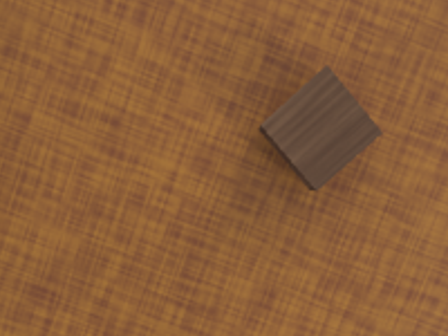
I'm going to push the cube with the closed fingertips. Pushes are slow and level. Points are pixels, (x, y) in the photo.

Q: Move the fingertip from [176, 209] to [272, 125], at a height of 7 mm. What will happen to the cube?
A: It slides, and turns clockwise by about 25° (seen from above).
